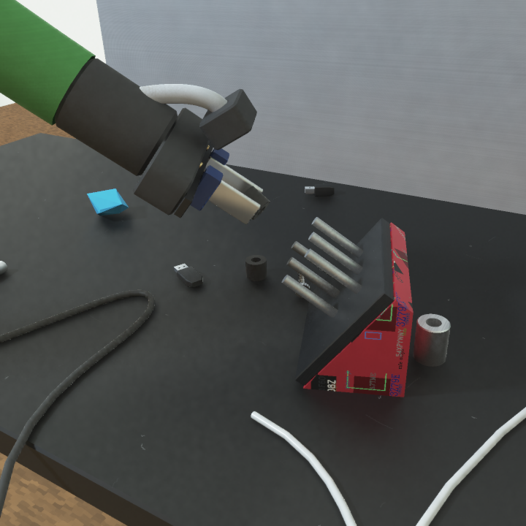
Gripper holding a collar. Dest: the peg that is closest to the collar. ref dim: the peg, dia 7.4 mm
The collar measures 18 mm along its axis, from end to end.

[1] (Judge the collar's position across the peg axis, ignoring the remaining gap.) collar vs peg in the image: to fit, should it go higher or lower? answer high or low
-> low
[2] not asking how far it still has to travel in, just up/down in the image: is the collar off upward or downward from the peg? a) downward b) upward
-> b
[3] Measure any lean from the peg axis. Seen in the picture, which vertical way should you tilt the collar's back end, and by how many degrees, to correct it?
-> Down, 7°
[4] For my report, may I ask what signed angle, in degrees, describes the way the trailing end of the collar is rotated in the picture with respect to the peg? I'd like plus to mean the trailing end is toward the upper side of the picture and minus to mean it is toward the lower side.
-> +7°
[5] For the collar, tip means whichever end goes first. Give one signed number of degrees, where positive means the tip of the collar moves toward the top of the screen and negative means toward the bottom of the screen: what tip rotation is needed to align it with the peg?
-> 7
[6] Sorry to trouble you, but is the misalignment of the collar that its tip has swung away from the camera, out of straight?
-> No
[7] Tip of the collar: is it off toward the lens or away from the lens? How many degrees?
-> Toward the lens, 14°
